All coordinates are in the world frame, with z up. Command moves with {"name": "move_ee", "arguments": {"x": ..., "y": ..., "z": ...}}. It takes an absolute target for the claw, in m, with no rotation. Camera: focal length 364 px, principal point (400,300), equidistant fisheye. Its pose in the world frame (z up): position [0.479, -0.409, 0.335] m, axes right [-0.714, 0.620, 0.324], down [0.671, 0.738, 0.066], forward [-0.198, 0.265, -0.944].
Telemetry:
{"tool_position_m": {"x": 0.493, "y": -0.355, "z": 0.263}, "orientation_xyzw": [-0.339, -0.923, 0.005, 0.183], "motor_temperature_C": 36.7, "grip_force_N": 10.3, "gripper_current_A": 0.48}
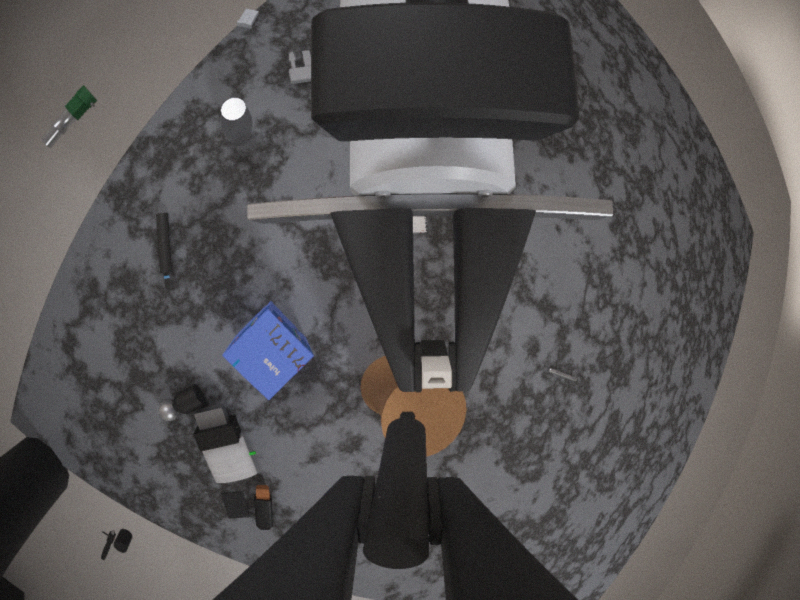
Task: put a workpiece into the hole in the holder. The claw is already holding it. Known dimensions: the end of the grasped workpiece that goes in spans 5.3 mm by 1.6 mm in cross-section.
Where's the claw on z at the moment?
0.263 m

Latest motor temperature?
36.7 C

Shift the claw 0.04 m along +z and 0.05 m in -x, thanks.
{"name": "move_ee", "arguments": {"x": 0.443, "y": -0.355, "z": 0.303}}
